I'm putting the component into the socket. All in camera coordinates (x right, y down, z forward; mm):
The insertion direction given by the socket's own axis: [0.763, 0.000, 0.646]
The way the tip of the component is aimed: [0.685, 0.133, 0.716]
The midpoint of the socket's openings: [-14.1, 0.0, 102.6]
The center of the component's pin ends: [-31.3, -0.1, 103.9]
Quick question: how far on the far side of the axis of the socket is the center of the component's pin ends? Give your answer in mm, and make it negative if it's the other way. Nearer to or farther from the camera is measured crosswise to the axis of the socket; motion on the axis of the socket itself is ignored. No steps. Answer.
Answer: +12
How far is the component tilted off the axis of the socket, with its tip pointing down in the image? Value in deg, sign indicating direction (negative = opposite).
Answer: +8
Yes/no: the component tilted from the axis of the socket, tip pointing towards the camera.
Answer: no
